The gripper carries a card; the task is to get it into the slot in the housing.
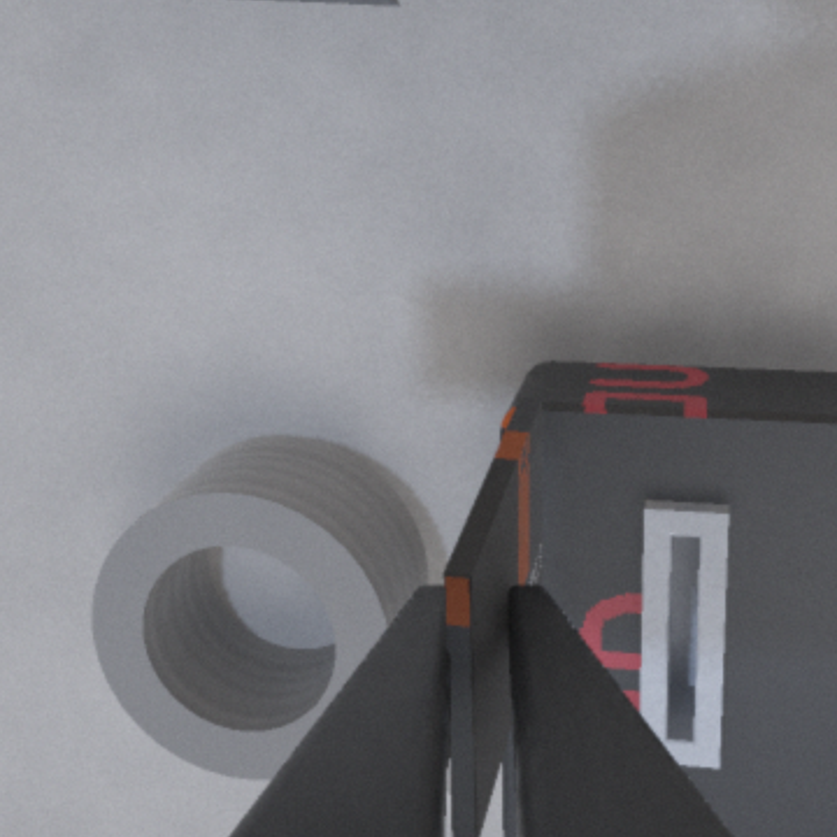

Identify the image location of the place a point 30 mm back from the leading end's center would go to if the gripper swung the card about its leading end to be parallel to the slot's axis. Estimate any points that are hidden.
(475, 660)
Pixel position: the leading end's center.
(532, 509)
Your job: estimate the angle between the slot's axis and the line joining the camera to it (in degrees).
27.5 degrees
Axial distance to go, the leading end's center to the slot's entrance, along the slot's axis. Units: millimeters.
17.4 mm
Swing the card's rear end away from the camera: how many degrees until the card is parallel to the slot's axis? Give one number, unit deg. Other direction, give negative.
-6.6
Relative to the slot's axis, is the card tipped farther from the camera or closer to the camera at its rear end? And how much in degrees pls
Farther, 6.6 degrees
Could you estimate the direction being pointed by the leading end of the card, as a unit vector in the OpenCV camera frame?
[0.20, -0.34, 0.92]
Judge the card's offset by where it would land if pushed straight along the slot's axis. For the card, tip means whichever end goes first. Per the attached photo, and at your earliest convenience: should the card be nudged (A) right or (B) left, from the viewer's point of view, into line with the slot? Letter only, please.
A
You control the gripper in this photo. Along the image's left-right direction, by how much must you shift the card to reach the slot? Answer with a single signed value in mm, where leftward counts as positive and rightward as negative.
-17.8 mm
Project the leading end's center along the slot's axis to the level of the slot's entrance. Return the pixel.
(554, 450)
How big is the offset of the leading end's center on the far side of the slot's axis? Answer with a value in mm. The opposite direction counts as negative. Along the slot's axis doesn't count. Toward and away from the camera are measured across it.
-19.2
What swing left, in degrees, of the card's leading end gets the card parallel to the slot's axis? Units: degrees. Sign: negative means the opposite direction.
0.4
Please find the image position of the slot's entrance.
(682, 641)
